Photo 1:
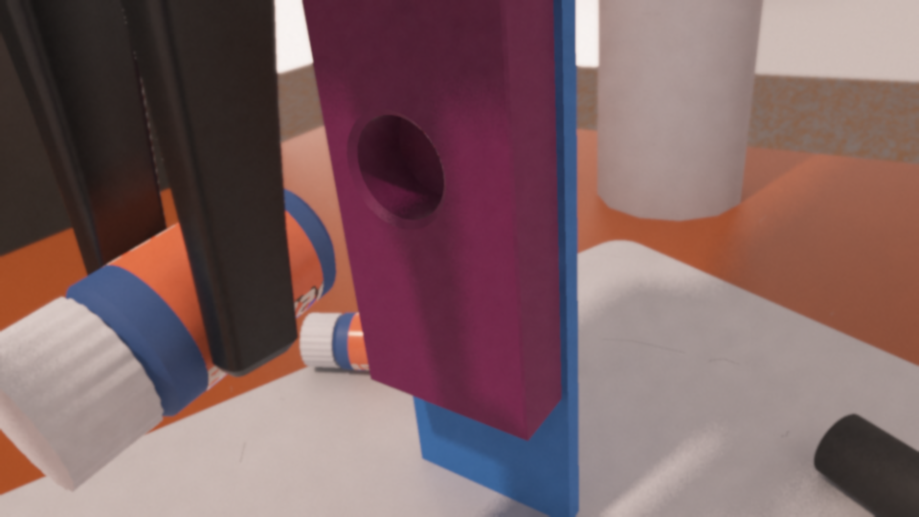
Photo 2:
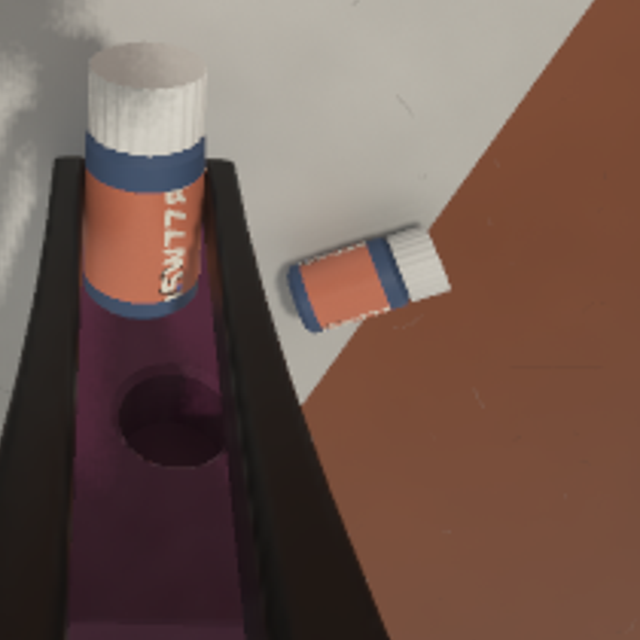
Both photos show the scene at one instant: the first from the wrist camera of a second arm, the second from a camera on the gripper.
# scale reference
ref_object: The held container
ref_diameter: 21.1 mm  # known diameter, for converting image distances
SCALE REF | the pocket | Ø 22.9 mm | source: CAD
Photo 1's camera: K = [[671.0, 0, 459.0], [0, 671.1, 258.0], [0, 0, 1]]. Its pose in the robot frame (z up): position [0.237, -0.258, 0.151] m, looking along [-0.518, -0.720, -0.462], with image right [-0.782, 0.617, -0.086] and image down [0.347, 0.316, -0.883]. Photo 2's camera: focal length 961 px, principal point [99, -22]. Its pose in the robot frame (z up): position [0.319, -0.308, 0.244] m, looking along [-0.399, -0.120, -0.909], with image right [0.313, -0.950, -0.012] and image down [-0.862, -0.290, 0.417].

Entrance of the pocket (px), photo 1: [394, 171]
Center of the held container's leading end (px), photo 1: [294, 234]
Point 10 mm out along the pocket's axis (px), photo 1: [361, 188]
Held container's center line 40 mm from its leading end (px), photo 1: [59, 396]
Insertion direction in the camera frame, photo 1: [0.56, -0.43, 0.71]
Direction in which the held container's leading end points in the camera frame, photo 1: [0.55, -0.52, 0.66]
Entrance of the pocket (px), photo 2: [175, 413]
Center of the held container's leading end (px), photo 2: [140, 289]
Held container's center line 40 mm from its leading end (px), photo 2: [147, 92]
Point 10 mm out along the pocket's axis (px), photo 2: [177, 377]
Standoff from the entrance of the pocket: 34.9 mm
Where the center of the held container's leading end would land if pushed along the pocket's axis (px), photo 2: [134, 424]
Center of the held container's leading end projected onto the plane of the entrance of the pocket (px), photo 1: [424, 163]
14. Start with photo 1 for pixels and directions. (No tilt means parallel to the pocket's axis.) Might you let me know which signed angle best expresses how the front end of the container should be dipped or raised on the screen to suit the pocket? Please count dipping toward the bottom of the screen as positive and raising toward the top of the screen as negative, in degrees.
+5°
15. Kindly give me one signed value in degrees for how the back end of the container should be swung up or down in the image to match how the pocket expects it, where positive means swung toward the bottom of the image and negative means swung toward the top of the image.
-5°
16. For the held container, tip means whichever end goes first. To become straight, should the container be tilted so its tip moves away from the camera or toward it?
It should be tilted so its tip moves away from the camera.
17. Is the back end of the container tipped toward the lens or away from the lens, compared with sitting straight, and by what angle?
Away from the lens, 3°
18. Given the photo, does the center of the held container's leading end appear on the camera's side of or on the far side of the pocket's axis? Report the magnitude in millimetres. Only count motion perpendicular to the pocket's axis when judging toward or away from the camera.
Camera's side, 8.7 mm
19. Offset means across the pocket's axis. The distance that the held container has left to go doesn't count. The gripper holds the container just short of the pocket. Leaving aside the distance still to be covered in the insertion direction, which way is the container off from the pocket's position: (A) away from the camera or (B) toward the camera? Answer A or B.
B
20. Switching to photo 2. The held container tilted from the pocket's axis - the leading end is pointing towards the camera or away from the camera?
Towards
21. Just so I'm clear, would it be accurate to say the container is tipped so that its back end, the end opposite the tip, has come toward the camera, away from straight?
No
